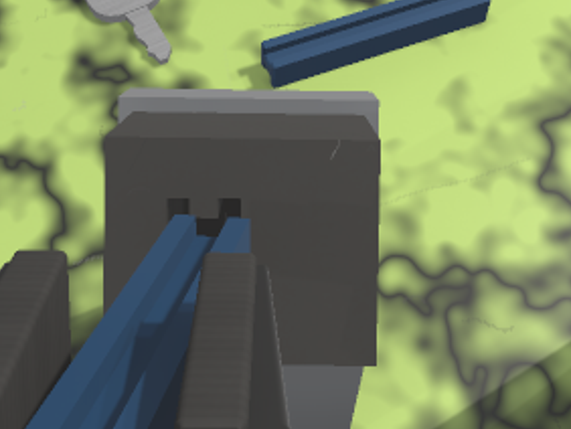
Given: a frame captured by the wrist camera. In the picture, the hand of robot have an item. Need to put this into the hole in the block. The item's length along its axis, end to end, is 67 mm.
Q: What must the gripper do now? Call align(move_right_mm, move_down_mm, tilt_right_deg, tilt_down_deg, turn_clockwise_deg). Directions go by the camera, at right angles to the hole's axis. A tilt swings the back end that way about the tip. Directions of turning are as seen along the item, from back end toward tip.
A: align(-1.9, -0.1, 8, -7, 0)

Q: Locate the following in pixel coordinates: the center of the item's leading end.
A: (213, 250)

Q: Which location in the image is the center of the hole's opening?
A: (203, 234)

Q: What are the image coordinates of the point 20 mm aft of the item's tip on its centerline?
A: (174, 322)

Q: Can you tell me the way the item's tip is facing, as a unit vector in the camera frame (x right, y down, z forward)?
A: [0.14, -0.17, 0.97]

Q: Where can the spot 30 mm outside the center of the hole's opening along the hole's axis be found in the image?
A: (182, 306)

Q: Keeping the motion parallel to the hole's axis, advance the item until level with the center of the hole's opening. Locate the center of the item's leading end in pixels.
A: (217, 235)
